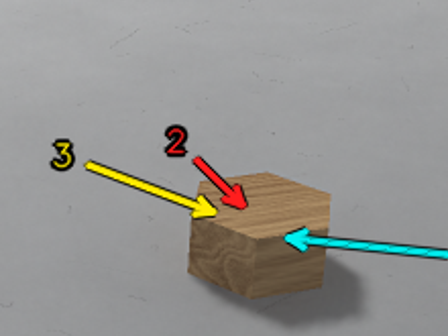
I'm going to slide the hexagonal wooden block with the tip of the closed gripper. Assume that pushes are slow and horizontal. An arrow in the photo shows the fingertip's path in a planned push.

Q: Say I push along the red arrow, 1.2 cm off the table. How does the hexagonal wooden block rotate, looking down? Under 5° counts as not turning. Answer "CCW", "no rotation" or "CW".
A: no rotation
